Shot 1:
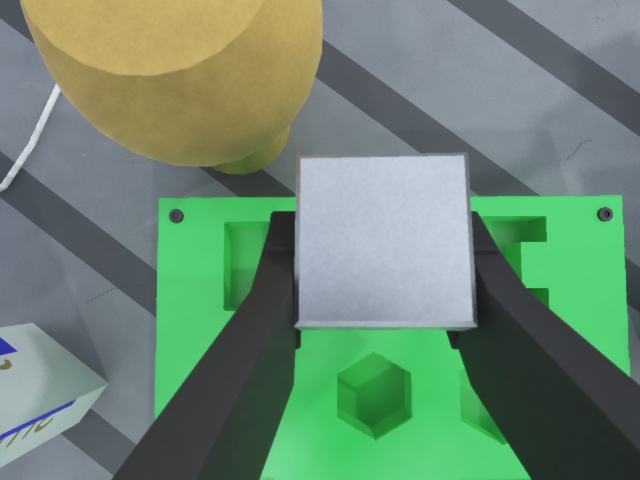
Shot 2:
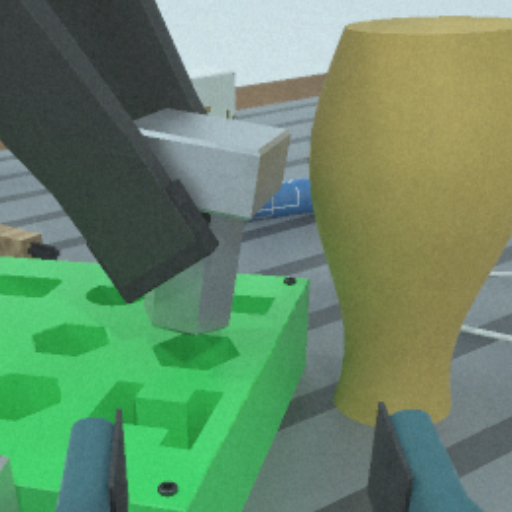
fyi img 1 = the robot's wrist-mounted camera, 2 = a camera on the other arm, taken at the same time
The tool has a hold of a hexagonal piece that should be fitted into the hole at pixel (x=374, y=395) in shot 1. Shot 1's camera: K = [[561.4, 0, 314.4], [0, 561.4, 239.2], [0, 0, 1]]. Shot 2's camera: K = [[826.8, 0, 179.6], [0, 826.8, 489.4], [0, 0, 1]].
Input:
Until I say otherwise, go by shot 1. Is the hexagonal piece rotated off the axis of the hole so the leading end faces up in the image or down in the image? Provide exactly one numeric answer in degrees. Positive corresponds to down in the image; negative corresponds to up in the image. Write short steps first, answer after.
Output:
Leading end at (373, 274)
30 mm back along its center line: (378, 254)
If it were straight, that would be at (386, 272)
The difference has a component of 18.9 px up in the image
At about 4.6 px/mm, that's 18.9 / 4.6 = 4.1 mm
Its back end leans asin(4.1 / 30) = 8° that way, so its leading end points down in the image
Final answer: +8

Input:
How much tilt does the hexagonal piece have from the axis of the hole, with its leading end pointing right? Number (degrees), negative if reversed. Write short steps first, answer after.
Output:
Leading end at (373, 274)
30 mm back along its center line: (378, 254)
If it were straight, that would be at (386, 272)
The difference has a component of 7.0 px left
At about 4.61 px/mm, that's 7.0 / 4.61 = 1.5 mm
Its back end leans asin(1.5 / 30) = 3° that way, so its leading end points right
Final answer: +3

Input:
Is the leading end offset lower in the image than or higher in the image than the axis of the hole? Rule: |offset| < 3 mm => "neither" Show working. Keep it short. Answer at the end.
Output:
Leading end at (373, 274), hole at (374, 395)
Gap along the axis ≈ 8.4 mm
Pushed straight in, it lands at (370, 275)
Its miss has a component of 120.6 px up in the image
Scale that way ≈ 3.57 px/mm
Offset = 120.6 / 3.57 = 33.8 mm
Final answer: higher
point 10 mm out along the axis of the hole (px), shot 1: (377, 403)
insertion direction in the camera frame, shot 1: [0.01, 0.08, 1.00]
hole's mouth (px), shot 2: (71, 338)
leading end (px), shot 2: (185, 319)
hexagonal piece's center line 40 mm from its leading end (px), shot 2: (204, 162)
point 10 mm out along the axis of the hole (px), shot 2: (67, 304)
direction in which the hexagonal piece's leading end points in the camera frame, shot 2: [-0.11, 0.83, 0.55]
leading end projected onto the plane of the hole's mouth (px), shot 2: (186, 349)

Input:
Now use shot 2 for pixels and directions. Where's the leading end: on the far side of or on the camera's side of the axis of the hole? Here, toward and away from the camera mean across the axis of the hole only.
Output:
camera's side
